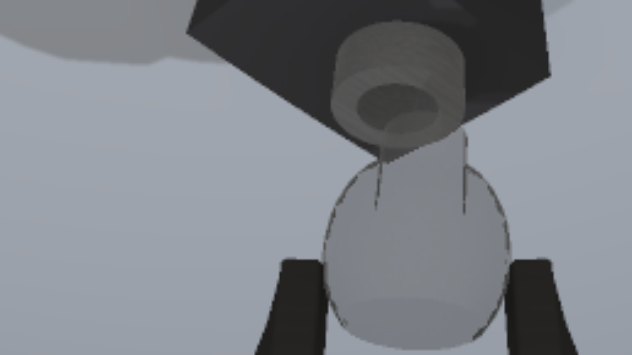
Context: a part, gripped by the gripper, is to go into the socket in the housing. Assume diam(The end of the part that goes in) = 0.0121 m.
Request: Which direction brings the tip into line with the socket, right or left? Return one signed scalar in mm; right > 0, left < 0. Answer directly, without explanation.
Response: -4.2
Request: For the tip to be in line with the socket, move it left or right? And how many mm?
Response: left, 4.2 mm
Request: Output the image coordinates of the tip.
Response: (425, 135)
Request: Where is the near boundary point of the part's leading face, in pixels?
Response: (426, 111)
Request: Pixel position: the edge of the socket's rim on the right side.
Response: (439, 111)
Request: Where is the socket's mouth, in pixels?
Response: (397, 109)
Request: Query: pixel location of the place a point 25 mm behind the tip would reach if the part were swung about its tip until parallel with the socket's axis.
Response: (420, 289)
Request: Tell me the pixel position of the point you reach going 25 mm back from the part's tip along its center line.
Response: (414, 291)
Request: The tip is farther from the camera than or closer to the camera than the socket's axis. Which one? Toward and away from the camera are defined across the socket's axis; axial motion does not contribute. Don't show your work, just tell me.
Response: closer
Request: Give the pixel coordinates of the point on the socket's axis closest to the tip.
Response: (395, 155)
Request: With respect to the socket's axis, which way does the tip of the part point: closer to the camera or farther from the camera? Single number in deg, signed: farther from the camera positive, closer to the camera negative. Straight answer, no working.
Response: -1
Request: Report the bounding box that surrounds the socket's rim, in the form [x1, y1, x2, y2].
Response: [356, 83, 438, 134]
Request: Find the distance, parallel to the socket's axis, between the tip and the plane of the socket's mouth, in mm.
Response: 8.7 mm
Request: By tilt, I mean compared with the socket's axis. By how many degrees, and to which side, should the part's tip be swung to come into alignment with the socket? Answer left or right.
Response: 2 degrees, left
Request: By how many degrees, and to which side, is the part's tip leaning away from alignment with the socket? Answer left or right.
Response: 2 degrees, right
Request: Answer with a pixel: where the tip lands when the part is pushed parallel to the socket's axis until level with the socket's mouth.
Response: (426, 89)
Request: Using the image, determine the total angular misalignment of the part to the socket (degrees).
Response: 2 deg
